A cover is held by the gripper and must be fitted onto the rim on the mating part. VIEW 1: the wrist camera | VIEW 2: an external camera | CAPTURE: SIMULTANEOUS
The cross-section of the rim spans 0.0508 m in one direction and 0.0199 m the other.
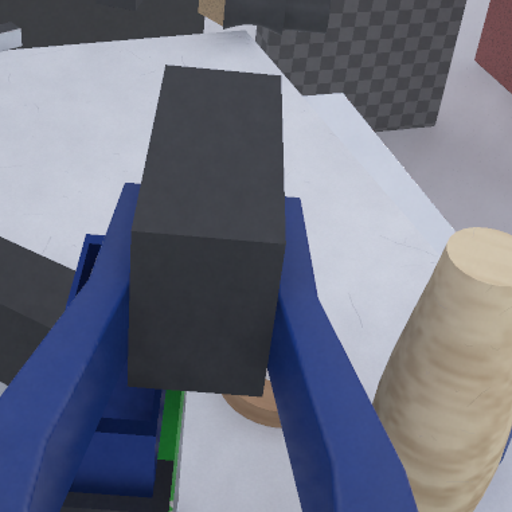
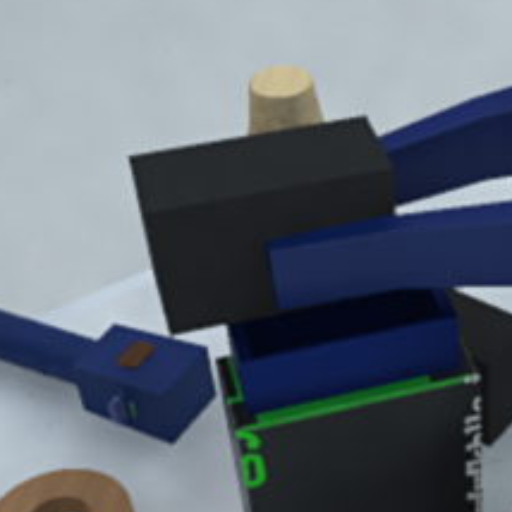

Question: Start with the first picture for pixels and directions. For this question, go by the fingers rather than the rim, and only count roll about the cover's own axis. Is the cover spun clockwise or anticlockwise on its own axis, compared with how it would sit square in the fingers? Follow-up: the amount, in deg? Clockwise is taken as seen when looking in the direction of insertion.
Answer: 0 deg
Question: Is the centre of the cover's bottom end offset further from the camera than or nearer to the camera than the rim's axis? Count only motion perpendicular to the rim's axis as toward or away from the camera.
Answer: further
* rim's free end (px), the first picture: [116, 322]
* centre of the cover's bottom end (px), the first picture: [204, 288]
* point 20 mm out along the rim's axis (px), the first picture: [117, 237]
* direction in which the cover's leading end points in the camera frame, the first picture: [-0.10, 0.82, 0.57]
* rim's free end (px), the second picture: [340, 313]
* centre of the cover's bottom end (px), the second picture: [277, 283]
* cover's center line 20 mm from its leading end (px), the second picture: [267, 213]
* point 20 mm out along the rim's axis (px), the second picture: [333, 243]
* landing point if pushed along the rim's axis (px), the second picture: [277, 283]
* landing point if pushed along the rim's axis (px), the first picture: [204, 288]
